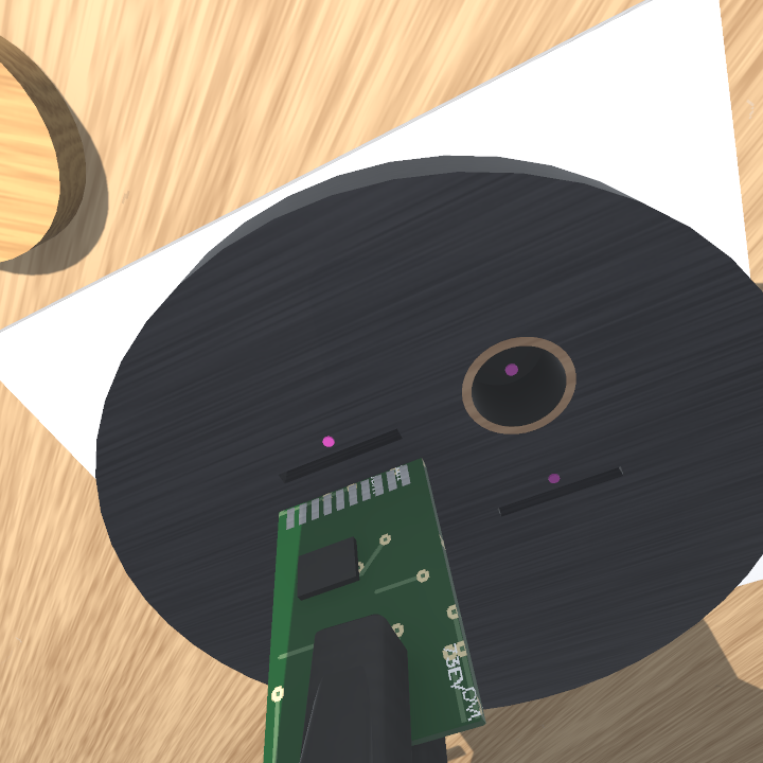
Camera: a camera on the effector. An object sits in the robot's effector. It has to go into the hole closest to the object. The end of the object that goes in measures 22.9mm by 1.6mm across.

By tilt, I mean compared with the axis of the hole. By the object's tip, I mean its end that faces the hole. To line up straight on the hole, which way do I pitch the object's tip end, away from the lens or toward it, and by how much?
Away from the lens, 5.7°

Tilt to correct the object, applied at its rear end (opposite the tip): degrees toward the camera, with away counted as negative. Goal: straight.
5.7°

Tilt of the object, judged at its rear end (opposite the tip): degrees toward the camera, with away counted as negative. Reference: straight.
-5.7°

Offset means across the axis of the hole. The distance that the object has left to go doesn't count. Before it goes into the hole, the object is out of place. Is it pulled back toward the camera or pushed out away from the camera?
Pulled back

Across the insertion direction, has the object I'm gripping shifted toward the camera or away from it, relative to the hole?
It has shifted toward the camera.

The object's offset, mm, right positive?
2.2 mm

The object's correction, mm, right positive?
-2.2 mm

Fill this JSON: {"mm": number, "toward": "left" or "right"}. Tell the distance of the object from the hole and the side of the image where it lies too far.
{"mm": 2.2, "toward": "right"}

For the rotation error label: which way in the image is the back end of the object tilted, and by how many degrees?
Right, 5.4°

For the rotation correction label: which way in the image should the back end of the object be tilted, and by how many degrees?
Left, 5.4°
